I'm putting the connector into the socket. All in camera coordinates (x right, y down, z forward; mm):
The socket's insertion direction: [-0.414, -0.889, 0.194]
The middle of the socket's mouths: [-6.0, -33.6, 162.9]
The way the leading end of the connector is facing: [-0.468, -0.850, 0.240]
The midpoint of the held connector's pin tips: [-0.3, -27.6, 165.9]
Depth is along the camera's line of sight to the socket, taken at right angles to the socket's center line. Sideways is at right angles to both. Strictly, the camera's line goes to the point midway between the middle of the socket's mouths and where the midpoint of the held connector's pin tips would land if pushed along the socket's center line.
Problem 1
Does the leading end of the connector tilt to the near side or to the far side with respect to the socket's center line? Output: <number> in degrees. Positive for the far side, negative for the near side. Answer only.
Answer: +3

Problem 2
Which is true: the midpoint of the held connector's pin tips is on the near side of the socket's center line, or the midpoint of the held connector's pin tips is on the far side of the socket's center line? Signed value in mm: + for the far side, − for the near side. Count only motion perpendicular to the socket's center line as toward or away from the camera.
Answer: +4.6

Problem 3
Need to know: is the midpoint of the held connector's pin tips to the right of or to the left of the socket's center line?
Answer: Right

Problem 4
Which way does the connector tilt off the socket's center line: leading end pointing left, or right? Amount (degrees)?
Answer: Left, 4°
